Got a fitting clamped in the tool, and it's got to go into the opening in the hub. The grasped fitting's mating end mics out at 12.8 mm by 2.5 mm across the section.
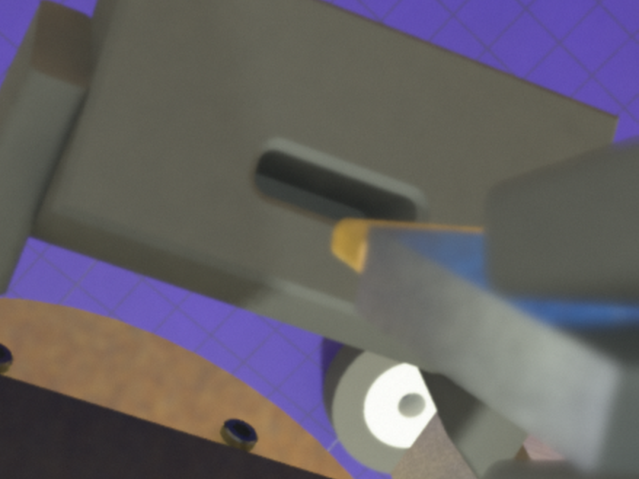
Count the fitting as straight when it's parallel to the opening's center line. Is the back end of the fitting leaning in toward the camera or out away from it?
toward
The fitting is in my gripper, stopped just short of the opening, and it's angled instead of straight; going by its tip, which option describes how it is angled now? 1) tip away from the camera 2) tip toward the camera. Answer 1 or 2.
1
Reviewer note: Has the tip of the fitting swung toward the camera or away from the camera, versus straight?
The tip has swung 11° away from the camera.
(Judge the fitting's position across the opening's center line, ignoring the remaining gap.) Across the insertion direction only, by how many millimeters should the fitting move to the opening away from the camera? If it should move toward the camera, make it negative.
+1.6 mm
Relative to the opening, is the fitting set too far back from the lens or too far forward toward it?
Too far forward toward the lens, 1.6 mm.
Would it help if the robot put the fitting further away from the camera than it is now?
Yes
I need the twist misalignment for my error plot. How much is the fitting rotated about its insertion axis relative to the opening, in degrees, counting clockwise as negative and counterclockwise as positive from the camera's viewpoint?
15°
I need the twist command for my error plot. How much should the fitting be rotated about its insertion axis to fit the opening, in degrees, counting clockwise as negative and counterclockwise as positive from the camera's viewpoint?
-15°
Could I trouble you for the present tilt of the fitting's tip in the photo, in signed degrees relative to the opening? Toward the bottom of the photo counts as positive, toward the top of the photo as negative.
-17°
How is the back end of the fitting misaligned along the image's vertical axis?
Tilted down
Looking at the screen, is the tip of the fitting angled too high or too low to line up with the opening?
Too high
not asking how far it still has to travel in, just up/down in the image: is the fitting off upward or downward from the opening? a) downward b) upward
a
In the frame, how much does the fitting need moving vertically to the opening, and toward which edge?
4.9 mm, toward the top edge
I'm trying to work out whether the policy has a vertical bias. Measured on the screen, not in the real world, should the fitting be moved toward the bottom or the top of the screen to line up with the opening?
Top
